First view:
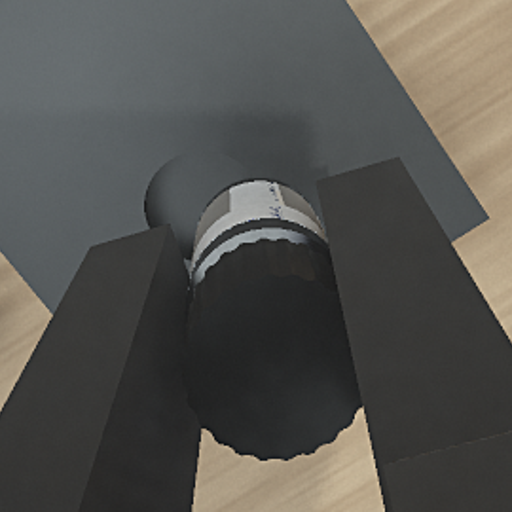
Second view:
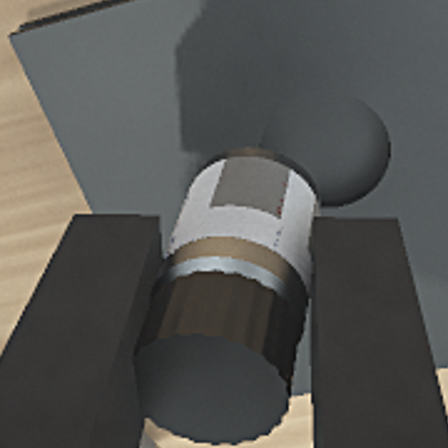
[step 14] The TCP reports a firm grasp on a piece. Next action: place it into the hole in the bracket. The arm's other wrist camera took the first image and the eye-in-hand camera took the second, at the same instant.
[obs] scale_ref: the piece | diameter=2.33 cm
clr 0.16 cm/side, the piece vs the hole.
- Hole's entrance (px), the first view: (203, 207)
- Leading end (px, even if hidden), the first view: (257, 235)
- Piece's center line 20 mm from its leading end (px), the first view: (264, 279)
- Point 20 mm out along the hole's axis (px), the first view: (194, 249)
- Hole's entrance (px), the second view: (325, 152)
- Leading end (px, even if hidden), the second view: (257, 196)
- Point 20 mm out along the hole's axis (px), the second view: (325, 202)
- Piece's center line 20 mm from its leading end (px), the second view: (238, 269)
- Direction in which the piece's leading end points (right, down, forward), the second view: [0.11, -0.56, 0.82]
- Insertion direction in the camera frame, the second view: [0.03, -0.48, 0.88]
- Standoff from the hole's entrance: 20.1 mm
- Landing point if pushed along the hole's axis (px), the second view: (264, 146)
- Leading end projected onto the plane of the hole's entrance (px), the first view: (256, 194)

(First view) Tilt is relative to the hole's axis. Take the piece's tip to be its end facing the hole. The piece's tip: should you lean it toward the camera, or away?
toward

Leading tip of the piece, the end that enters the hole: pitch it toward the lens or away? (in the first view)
Toward the lens

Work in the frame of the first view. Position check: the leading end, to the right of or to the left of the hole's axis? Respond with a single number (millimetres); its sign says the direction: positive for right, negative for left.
11.7

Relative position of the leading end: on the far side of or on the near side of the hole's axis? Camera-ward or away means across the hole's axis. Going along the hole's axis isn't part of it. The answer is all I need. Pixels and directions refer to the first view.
Near side

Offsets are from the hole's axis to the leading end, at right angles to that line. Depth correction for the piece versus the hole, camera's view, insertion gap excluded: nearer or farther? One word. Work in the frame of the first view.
farther

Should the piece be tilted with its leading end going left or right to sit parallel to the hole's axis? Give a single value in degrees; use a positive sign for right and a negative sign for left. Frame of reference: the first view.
2

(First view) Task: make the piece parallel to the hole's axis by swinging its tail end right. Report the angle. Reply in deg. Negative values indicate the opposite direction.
-2

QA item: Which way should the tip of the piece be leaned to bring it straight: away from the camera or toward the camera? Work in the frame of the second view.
The tip should be leaned 6° away from the camera.

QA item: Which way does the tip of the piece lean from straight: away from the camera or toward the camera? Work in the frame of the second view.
The tip leans 6° toward the camera.
